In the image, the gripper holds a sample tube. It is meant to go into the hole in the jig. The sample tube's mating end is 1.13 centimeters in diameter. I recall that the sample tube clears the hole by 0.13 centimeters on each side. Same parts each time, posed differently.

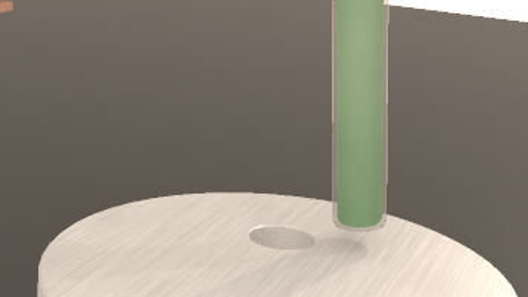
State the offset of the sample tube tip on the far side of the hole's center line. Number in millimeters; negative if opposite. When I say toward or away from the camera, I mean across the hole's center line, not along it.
3.2
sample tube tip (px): (359, 224)
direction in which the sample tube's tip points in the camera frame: [0.02, 0.97, 0.26]

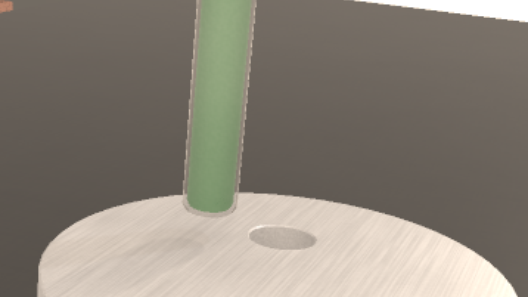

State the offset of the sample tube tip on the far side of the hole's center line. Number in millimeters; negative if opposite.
-2.7
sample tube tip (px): (209, 208)
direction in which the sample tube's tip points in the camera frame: [-0.09, 0.94, 0.31]

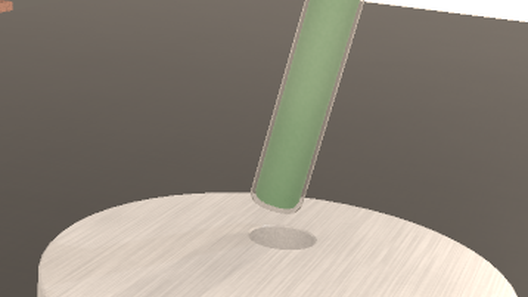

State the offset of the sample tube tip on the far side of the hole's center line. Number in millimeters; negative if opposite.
3.6
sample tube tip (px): (275, 203)
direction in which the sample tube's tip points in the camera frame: [-0.26, 0.92, 0.30]

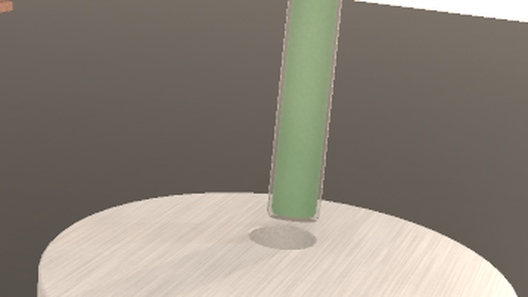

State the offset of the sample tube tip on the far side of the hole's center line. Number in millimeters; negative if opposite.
3.9
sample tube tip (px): (292, 218)
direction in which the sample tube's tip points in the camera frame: [-0.10, 0.99, 0.05]

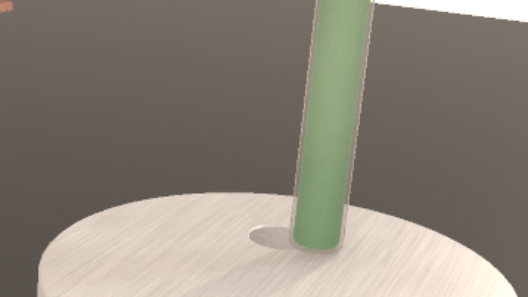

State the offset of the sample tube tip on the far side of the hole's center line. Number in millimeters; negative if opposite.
-4.9
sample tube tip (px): (315, 246)
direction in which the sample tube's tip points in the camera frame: [-0.10, 0.97, 0.21]

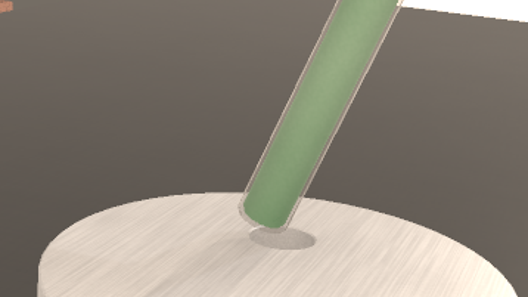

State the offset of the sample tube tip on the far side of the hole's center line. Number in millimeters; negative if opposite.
-2.0
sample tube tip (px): (261, 219)
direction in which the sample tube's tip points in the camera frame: [-0.41, 0.84, 0.34]

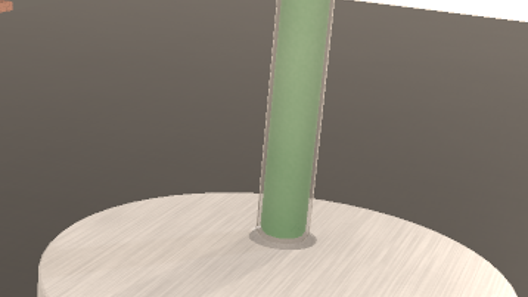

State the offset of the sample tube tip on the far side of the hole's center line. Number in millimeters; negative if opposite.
0.0
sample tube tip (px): (282, 234)
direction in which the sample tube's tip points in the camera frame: [-0.09, 0.96, 0.28]

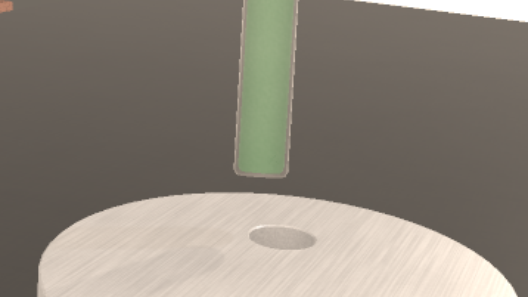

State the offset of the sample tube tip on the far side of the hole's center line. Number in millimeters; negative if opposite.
1.1
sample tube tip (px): (260, 175)
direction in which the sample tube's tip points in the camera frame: [-0.06, 1.00, 0.06]
